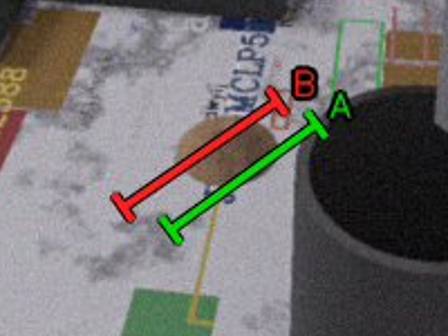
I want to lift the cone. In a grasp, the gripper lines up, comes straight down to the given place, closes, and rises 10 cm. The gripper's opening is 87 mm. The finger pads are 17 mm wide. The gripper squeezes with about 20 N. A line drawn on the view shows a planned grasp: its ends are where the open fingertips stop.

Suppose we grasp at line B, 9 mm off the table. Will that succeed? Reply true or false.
false
